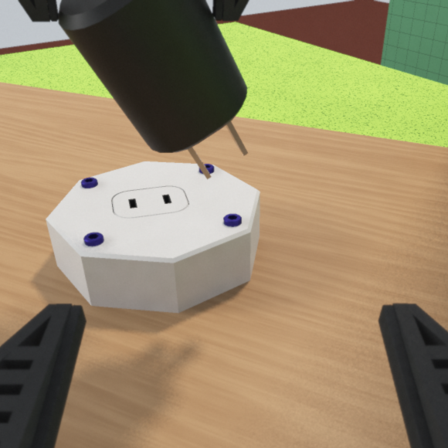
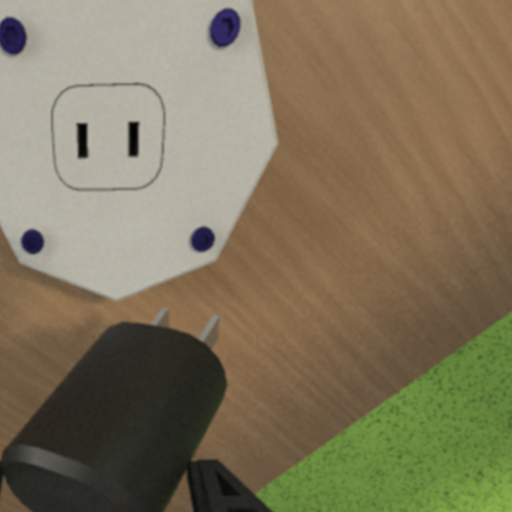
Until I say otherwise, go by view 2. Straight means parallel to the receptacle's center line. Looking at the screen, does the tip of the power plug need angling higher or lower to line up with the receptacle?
Lower
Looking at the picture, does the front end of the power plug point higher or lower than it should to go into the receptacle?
higher
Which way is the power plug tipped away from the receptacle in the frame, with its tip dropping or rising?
rising
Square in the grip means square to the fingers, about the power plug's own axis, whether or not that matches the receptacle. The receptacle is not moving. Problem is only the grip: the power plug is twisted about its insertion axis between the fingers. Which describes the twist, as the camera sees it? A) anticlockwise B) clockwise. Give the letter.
A
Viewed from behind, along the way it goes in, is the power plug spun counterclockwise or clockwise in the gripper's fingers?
counterclockwise
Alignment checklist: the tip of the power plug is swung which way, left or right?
right
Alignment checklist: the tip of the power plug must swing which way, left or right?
left
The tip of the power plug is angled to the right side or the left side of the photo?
It is angled to the right side.
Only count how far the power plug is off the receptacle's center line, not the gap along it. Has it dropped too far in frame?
Yes
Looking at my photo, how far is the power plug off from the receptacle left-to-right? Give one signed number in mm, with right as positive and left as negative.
+21.6 mm
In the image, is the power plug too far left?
No
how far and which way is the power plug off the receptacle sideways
21.6 mm right
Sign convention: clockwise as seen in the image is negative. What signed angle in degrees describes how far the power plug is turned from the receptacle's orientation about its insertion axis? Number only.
5
